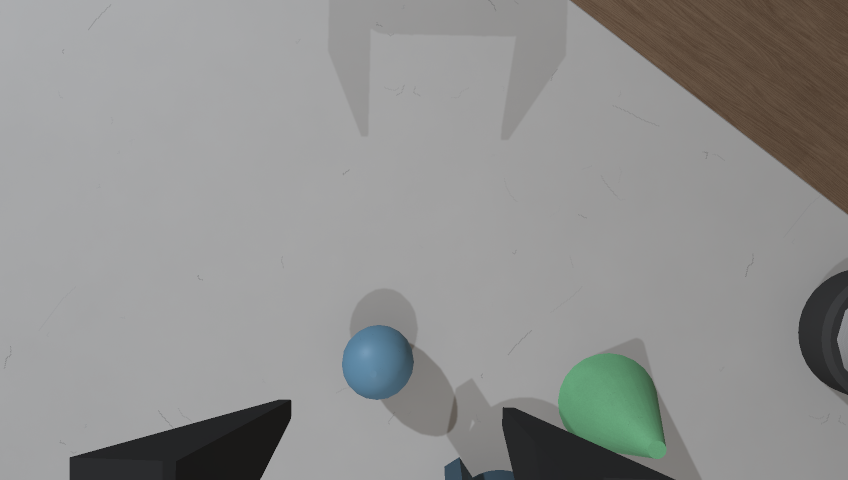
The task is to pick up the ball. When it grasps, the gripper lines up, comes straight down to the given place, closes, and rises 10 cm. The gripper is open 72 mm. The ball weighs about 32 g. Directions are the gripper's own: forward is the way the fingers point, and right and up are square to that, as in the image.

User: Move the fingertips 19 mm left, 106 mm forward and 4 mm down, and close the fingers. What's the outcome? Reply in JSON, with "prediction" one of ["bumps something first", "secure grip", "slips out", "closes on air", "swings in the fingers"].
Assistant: {"prediction": "closes on air"}
